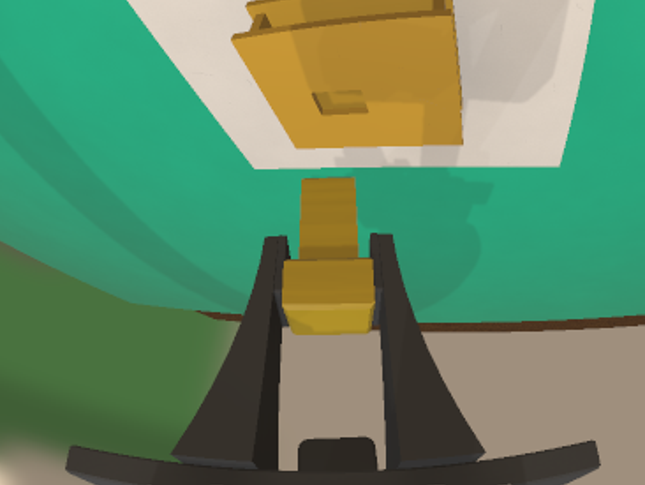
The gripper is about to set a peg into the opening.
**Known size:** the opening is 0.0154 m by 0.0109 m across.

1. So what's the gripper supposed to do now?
Tilt the peg's back end 9° to the left and 9° further from the camera, pivoting on its leading end. Turn it 14° anticlockwise, as seen from its back end. Shift the peg 1.1 mm to the left and 3.3 mm nearer to the camera. Then push it straight in.
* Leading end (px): (328, 186)
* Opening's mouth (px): (340, 103)
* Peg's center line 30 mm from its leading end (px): (329, 287)
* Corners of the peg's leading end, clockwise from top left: (305, 178), (351, 177), (351, 193), (307, 195)
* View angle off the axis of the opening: 51°
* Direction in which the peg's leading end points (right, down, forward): [-0.01, -0.83, 0.56]
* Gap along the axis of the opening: 26.7 mm
